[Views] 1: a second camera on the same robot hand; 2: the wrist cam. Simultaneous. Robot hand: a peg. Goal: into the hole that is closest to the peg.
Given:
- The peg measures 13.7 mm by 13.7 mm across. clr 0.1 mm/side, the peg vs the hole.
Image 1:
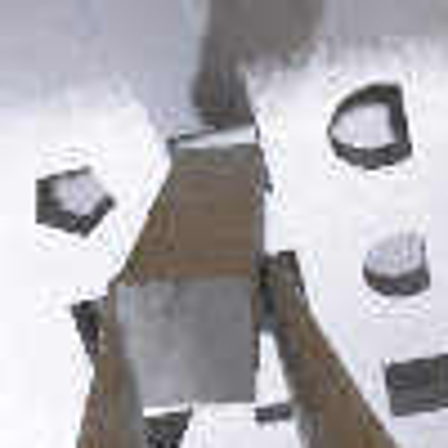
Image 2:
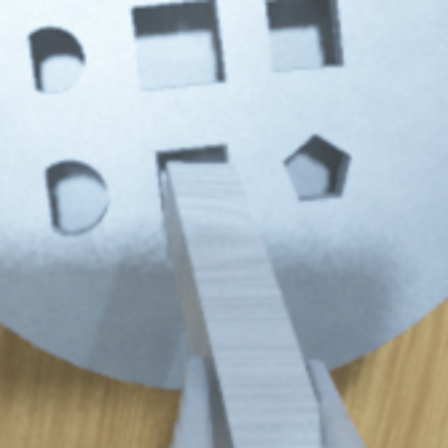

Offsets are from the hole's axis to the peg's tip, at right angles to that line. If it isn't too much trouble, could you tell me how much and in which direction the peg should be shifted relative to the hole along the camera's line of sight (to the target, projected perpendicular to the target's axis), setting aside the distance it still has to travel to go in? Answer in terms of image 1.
1 mm away from the camera
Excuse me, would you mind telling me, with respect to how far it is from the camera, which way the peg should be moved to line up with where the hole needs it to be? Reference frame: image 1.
Farther from the camera
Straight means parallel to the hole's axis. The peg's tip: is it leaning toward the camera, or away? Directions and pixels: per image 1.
away
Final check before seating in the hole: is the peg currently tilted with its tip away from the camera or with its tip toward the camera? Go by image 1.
It is tilted with its tip 22° away from the camera.
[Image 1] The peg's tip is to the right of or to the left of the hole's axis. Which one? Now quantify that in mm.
0 mm
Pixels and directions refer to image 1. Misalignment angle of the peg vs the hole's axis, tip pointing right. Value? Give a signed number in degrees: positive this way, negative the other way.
4
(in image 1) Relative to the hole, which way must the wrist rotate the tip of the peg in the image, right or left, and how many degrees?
Left, 4 degrees
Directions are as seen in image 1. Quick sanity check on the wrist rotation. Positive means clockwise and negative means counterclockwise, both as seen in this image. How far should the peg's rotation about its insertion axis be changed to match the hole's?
-9°
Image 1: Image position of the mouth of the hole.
[220, 166]
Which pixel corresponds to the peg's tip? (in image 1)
[223, 186]
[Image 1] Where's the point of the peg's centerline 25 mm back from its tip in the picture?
[215, 218]
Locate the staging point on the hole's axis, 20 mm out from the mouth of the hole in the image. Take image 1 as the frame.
[226, 231]
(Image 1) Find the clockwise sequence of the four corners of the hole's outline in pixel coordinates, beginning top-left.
[170, 142], [252, 121], [268, 189], [190, 208]
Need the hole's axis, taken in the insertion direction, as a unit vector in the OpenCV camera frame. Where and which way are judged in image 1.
[0.10, -0.64, 0.76]
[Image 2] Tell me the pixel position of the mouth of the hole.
[195, 182]
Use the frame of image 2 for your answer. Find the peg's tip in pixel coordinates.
[198, 192]
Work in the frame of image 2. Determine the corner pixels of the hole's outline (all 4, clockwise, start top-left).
[158, 154], [224, 146], [231, 211], [166, 218]
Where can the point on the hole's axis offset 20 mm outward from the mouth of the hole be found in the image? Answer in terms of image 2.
[205, 196]
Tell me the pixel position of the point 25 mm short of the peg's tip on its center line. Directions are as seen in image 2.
[217, 260]
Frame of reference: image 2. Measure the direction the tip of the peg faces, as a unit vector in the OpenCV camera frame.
[-0.04, -0.68, 0.73]
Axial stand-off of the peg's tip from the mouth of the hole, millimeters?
8 mm
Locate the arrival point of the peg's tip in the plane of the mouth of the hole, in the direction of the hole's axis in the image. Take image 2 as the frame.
[194, 187]
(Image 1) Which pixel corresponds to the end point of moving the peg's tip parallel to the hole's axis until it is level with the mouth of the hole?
[220, 160]
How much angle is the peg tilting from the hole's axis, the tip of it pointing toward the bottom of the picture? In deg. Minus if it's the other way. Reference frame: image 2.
-22
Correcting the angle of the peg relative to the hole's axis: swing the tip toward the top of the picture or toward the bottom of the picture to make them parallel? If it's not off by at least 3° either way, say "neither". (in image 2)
Down
